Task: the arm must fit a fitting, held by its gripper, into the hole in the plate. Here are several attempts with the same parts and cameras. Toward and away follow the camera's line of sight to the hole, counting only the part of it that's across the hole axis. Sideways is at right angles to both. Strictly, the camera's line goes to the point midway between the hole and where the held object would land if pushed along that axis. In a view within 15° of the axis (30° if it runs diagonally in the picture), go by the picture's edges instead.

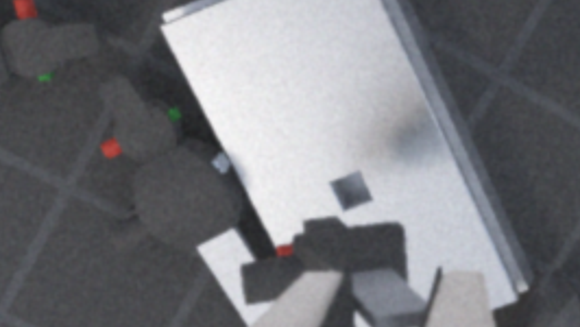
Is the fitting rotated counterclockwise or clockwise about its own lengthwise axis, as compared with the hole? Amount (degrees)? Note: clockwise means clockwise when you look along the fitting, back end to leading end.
clockwise, 21°
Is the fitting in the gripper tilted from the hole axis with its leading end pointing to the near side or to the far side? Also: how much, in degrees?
far side, 20°
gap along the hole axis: 21 mm

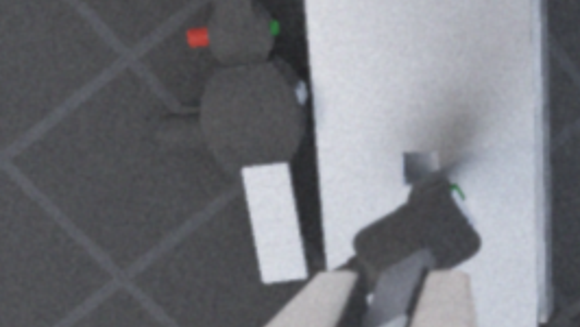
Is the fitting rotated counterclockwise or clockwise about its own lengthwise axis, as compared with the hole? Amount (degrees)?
counterclockwise, 30°
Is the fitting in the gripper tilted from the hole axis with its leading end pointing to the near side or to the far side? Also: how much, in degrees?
0°
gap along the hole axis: 5 mm

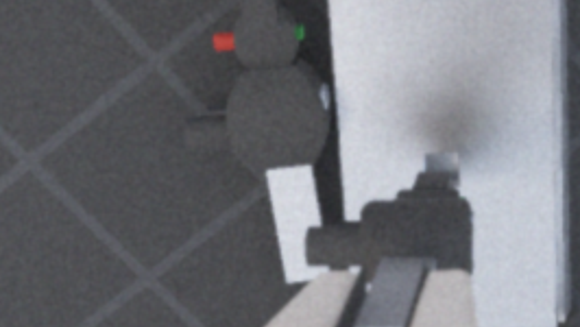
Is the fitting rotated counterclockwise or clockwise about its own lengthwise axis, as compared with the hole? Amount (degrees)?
0°
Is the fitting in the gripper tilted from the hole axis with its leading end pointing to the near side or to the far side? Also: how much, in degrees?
0°
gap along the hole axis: 8 mm

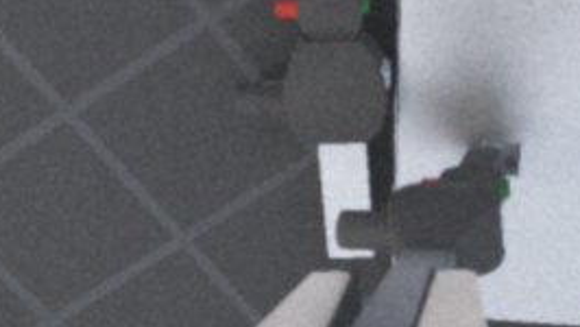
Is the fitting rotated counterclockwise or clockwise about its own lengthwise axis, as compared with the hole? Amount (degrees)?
counterclockwise, 7°
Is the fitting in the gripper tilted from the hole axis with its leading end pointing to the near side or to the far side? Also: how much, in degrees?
near side, 3°
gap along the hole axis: 1 mm

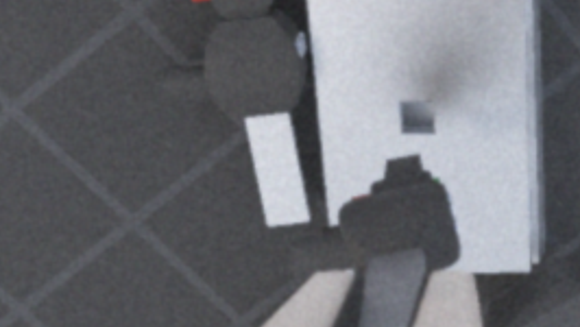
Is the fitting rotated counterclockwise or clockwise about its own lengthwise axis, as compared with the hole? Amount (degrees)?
counterclockwise, 10°
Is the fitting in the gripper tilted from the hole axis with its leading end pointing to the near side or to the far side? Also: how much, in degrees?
far side, 2°
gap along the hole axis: 18 mm

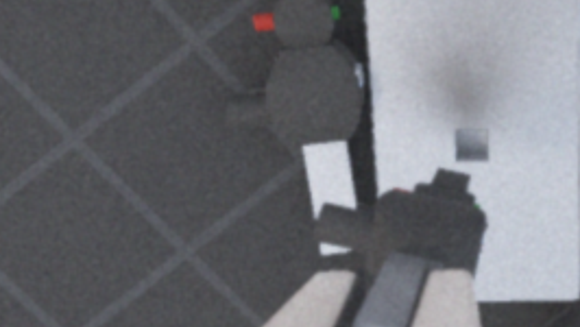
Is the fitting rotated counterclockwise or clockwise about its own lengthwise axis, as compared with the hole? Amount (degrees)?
clockwise, 13°
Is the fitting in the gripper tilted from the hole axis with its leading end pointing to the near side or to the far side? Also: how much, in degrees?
near side, 1°
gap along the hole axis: 20 mm

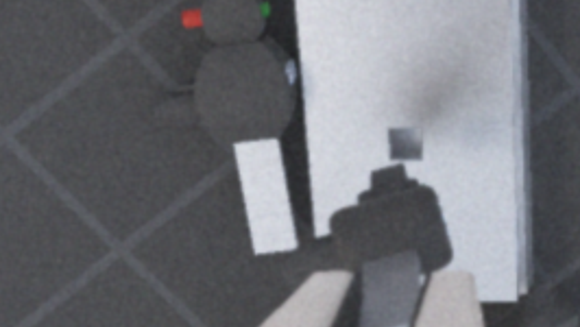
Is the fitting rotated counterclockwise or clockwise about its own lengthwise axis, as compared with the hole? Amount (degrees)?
counterclockwise, 13°
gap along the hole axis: 18 mm

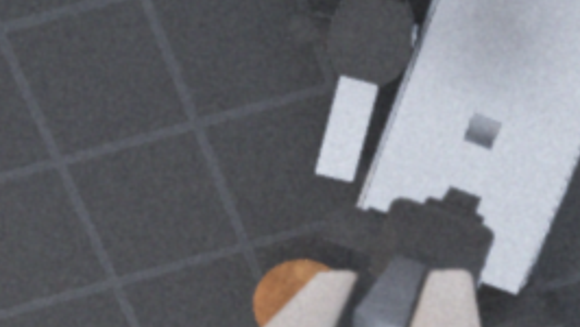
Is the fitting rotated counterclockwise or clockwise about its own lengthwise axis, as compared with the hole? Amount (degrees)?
counterclockwise, 2°
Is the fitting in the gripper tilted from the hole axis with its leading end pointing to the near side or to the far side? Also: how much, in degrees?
far side, 3°
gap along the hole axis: 49 mm
